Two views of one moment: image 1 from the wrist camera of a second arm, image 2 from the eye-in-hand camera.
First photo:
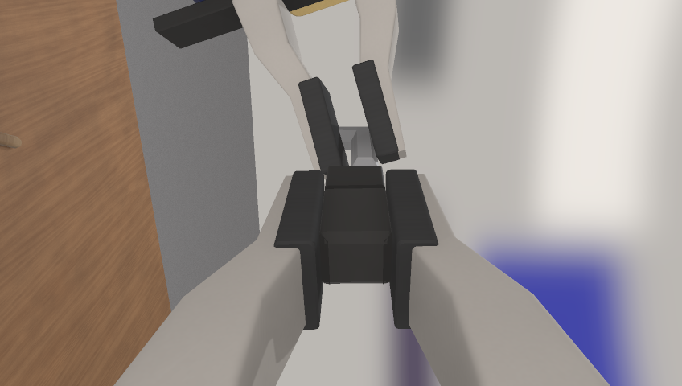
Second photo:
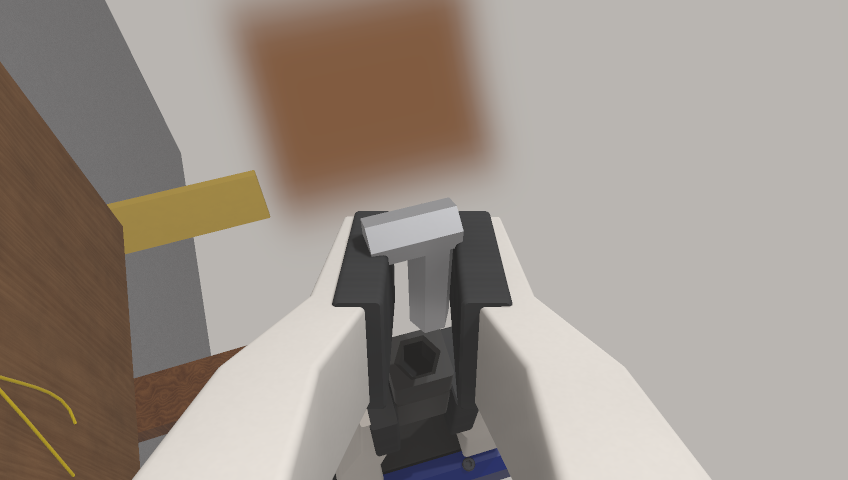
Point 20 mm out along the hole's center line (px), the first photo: (354, 161)
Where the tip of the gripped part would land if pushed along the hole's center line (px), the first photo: (366, 195)
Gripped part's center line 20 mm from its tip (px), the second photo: (430, 270)
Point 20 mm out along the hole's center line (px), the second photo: (418, 326)
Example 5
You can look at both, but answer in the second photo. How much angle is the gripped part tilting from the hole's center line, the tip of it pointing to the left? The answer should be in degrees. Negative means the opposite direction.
-1
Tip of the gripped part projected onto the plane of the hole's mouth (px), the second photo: (427, 345)
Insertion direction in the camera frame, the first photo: [-0.02, 0.45, -0.89]
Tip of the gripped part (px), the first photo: (364, 169)
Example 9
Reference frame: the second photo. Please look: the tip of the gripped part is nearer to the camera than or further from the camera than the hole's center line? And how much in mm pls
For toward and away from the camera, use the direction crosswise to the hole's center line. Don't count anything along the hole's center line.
Further, 3.4 mm
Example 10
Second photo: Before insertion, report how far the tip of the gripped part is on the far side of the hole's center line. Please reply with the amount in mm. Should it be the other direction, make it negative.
+3.4
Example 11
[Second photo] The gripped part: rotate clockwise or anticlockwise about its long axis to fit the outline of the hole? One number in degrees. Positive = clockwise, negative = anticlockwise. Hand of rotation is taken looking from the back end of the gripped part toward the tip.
+1
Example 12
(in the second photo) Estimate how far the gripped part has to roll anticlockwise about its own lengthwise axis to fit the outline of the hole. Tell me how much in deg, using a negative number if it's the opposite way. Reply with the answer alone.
-1
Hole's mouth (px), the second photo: (417, 357)
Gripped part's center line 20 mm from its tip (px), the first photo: (363, 150)
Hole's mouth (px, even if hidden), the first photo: (354, 188)
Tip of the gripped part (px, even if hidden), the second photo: (429, 316)
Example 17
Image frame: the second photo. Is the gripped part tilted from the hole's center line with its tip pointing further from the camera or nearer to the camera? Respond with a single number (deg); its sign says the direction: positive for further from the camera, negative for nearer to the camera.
-3
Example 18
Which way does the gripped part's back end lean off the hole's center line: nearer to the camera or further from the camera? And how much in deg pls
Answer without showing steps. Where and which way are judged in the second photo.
Further, 3°
